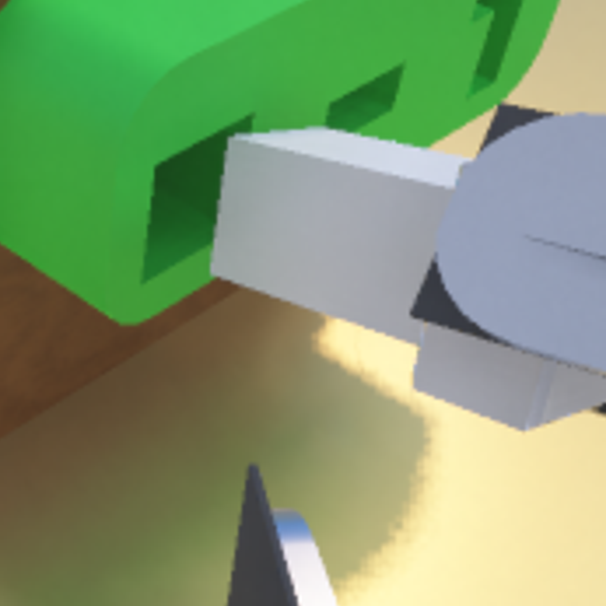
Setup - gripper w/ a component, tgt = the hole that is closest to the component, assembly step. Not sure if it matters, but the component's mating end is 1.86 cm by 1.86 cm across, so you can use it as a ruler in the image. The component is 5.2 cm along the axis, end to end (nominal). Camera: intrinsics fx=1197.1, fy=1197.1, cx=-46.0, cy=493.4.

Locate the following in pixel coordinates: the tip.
(265, 200)
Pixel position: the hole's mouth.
(196, 200)
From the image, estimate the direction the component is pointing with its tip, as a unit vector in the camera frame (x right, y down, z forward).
[-0.57, -0.39, 0.72]
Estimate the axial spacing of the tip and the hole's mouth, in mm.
6.0 mm
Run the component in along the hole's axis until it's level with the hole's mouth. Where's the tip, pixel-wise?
(232, 181)
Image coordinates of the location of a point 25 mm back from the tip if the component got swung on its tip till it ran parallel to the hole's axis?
(417, 284)
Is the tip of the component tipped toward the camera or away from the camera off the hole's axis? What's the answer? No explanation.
Away
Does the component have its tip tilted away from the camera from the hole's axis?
Yes
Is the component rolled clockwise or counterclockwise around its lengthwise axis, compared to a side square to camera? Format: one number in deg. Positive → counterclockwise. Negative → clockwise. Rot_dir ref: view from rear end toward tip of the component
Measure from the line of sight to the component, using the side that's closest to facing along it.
15
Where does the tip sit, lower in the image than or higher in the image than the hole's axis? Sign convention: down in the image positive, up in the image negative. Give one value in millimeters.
-4.5
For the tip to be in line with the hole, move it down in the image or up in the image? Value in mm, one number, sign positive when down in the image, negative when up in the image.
4.5
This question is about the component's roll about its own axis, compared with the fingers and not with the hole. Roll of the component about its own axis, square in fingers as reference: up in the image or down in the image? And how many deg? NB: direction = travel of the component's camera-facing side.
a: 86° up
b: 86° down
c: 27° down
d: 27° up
c
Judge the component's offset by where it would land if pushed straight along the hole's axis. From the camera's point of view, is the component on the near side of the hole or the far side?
The far side.
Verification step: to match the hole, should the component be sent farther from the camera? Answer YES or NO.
NO
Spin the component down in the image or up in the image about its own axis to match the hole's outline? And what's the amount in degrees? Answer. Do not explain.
Down, 16°
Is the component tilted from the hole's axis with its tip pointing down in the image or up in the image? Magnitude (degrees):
Down, 10°
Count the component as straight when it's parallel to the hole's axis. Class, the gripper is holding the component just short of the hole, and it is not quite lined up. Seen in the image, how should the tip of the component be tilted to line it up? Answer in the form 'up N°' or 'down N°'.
up 10°
